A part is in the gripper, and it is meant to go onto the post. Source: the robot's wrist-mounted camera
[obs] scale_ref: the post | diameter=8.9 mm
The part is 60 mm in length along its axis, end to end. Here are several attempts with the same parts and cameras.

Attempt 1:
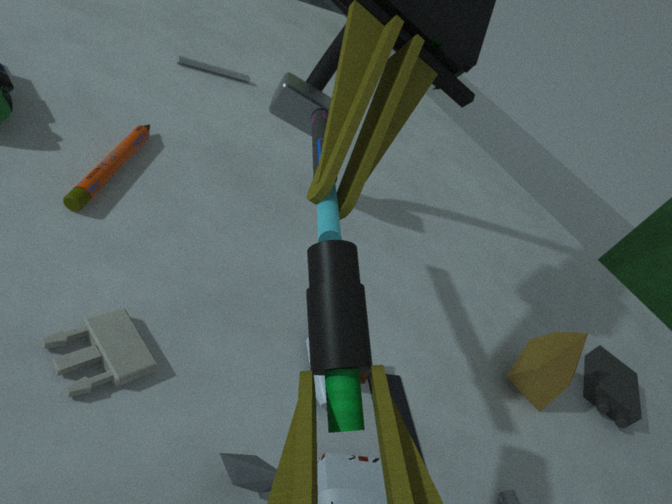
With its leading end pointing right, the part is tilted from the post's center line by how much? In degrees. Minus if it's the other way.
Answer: 0

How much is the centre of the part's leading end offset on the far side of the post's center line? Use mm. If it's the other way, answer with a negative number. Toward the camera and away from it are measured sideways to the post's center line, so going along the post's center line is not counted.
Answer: -5.2
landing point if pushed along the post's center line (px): [330, 228]

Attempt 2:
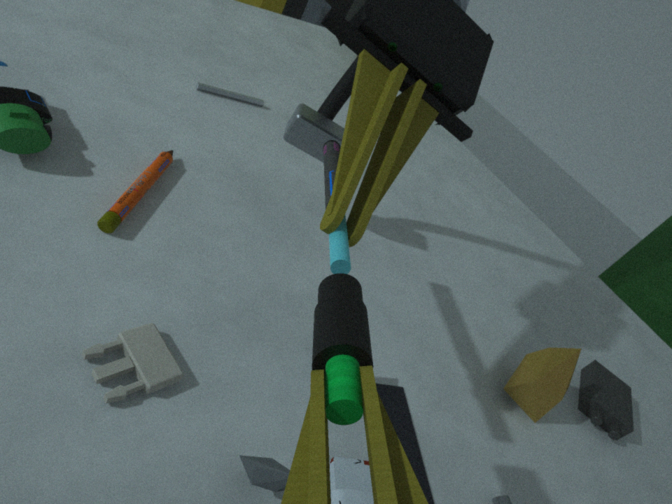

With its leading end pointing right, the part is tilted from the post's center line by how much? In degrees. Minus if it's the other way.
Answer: 1

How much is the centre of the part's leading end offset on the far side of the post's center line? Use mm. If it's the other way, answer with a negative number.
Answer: -1.4
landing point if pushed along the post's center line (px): [338, 265]

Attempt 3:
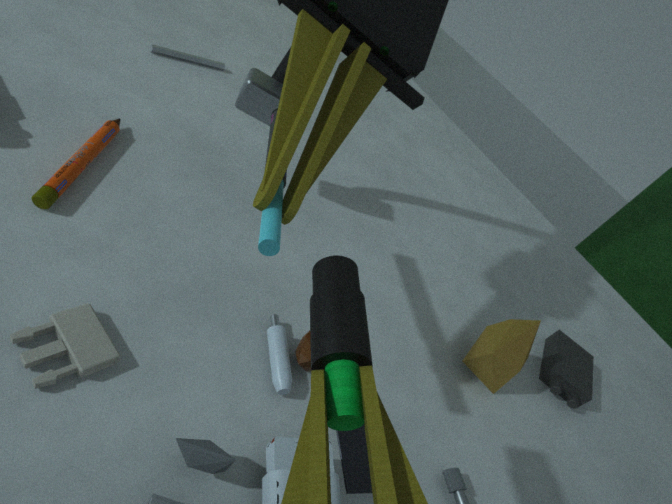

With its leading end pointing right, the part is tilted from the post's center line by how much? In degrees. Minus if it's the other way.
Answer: 0

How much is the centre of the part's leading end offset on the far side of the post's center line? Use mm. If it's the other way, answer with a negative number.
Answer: -2.7
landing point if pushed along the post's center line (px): [332, 243]

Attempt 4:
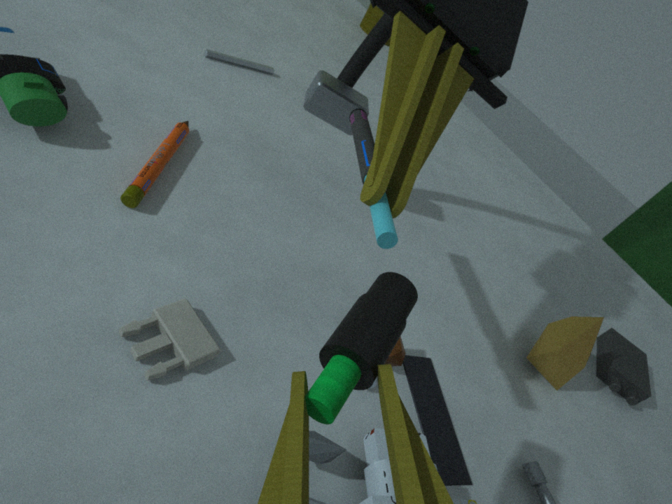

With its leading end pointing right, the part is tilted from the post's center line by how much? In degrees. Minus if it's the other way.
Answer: 31

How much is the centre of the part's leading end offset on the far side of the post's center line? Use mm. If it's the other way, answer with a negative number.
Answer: 4.0
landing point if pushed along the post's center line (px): [386, 248]

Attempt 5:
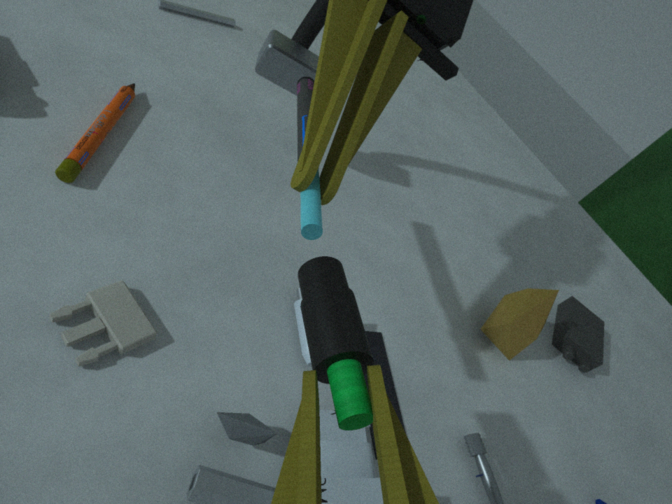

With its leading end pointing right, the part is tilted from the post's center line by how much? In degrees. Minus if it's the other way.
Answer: -8

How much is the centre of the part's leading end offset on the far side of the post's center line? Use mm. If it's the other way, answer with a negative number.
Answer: 1.6
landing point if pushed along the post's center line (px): [318, 234]
